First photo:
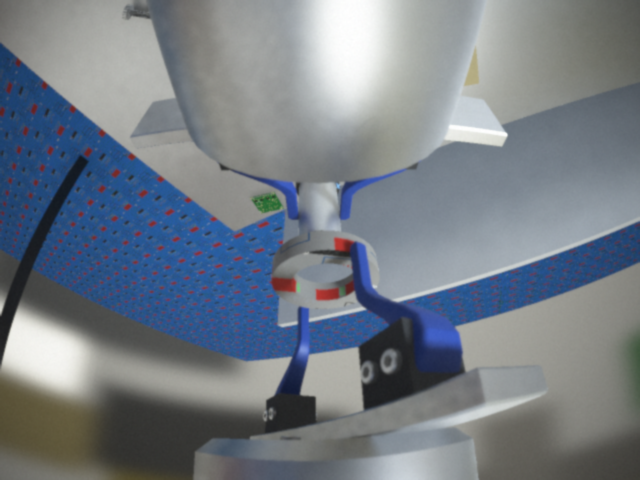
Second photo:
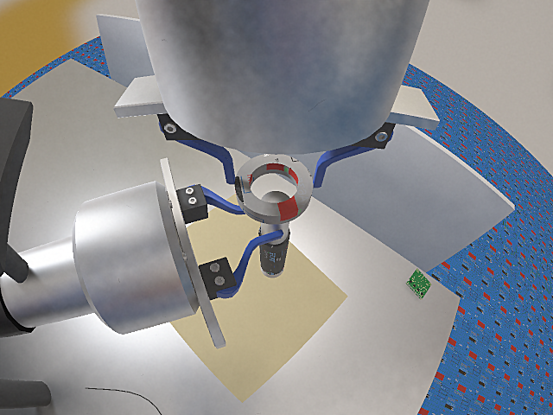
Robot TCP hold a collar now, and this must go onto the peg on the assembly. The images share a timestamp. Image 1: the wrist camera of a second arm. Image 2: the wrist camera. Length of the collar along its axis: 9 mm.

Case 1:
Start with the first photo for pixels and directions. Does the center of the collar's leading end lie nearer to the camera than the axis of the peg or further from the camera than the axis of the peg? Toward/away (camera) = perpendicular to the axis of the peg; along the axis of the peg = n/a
nearer
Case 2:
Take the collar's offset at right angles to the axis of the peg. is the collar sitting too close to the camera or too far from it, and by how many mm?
too close to the camera, 1.2 mm
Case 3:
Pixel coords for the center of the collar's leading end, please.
x=324, y=265
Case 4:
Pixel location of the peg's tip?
x=320, y=245
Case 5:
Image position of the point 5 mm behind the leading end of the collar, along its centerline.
x=325, y=275
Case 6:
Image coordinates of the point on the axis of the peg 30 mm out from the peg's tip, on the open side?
x=322, y=305
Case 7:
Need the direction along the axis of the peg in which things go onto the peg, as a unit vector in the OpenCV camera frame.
[-0.02, -0.77, 0.64]
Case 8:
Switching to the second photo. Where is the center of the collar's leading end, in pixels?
x=273, y=191
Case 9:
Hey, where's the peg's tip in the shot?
x=276, y=204
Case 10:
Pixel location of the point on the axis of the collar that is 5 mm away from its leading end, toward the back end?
x=273, y=186
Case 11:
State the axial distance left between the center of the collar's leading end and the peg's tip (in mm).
11.7
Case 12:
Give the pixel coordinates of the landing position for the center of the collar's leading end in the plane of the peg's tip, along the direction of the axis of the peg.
x=273, y=202
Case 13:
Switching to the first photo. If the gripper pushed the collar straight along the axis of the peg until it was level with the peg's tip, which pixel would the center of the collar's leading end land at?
x=323, y=243
